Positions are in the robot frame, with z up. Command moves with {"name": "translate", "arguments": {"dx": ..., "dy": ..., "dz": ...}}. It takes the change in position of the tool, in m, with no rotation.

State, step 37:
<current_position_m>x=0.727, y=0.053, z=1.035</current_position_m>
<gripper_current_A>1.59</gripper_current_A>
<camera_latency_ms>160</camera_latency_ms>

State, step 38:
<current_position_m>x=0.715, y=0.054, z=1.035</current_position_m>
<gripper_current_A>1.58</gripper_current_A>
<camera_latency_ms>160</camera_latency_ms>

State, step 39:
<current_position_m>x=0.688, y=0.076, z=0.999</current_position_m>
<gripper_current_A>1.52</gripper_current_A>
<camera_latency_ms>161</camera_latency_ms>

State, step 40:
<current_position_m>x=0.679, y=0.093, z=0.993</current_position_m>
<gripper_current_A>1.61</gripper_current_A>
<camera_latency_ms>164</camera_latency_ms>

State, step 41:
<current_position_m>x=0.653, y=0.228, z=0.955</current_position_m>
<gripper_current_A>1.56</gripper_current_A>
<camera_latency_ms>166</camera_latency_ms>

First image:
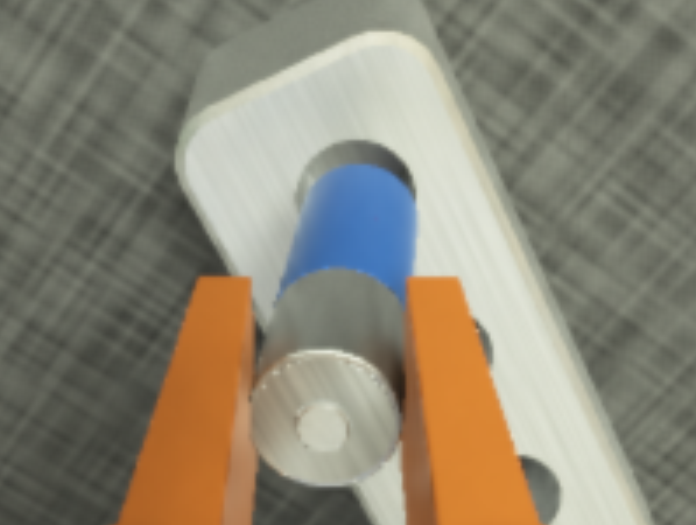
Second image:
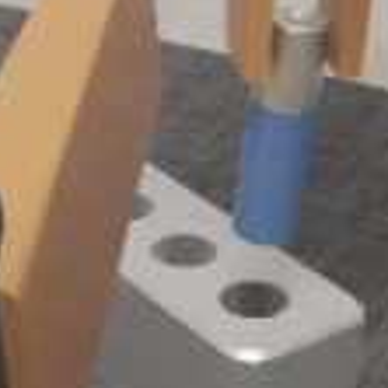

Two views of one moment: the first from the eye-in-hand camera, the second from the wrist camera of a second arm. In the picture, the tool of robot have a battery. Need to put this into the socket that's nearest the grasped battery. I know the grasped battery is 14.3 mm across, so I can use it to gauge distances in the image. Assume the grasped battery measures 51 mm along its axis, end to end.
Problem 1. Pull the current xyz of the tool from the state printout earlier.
x=0.653, y=0.228, z=0.955

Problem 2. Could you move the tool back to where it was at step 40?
{"name": "translate", "arguments": {"dx": 0.026, "dy": -0.135, "dz": 0.038}}

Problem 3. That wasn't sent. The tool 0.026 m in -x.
{"name": "translate", "arguments": {"dx": -0.026, "dy": 0.000, "dz": 0.000}}

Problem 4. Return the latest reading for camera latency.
166 ms
